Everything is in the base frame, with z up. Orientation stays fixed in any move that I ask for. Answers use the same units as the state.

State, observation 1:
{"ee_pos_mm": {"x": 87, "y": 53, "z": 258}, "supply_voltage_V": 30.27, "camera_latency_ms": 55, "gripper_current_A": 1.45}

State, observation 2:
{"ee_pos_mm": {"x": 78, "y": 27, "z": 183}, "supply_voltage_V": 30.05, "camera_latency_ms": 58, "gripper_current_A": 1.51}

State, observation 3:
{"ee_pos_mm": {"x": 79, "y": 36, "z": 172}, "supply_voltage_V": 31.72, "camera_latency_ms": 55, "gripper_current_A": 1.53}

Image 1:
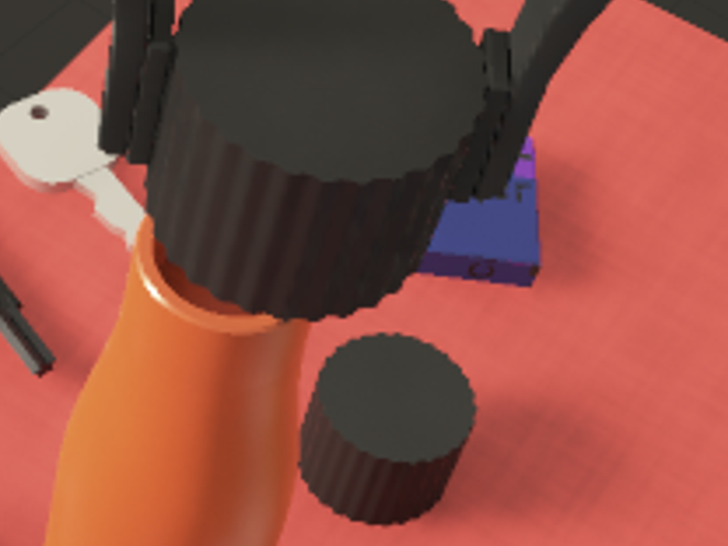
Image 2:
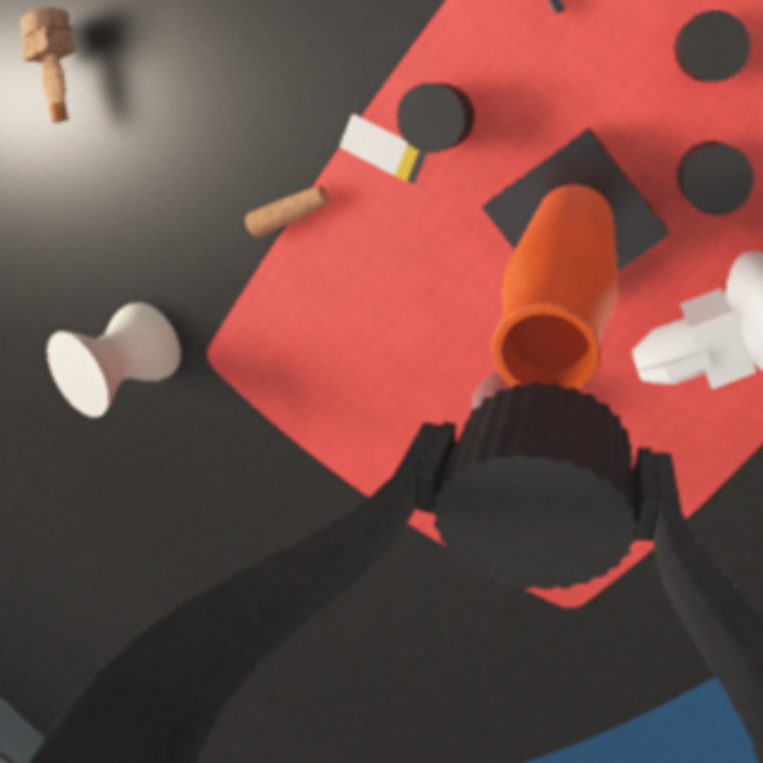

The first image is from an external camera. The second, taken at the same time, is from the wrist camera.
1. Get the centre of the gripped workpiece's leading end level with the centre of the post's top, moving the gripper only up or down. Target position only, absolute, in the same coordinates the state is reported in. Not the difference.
{"x": 79, "y": 36, "z": 151}

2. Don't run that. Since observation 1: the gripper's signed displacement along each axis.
{"x": -8, "y": -17, "z": -86}
